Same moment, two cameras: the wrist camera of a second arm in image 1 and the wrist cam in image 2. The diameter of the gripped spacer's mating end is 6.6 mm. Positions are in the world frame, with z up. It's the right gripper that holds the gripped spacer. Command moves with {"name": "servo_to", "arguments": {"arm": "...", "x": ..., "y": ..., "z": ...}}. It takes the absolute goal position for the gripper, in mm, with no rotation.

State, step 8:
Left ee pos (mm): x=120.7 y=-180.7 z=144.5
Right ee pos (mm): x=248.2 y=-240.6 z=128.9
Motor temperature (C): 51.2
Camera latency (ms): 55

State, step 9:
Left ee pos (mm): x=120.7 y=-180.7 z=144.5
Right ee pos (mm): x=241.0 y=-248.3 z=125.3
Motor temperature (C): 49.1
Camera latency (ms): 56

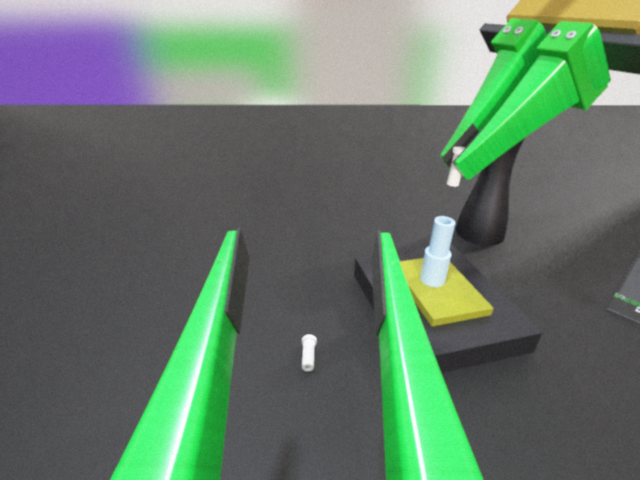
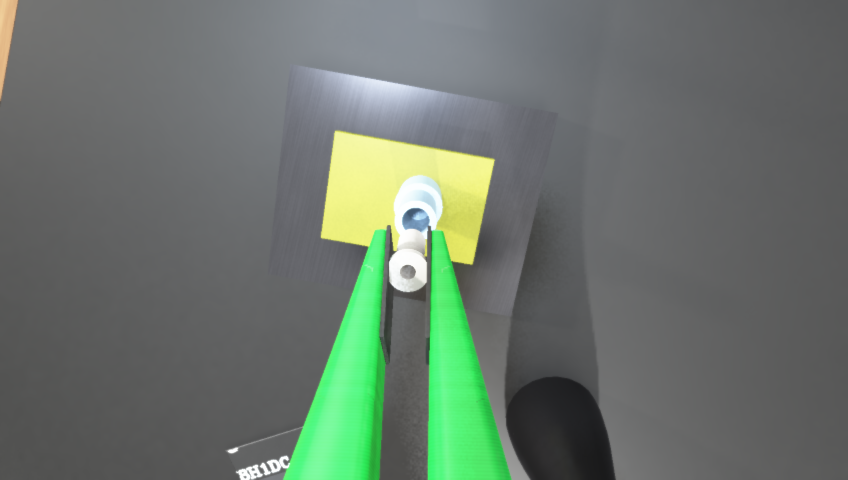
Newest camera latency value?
56 ms
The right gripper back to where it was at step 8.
{"name": "servo_to", "arguments": {"arm": "right", "x": 248.2, "y": -240.6, "z": 128.9}}
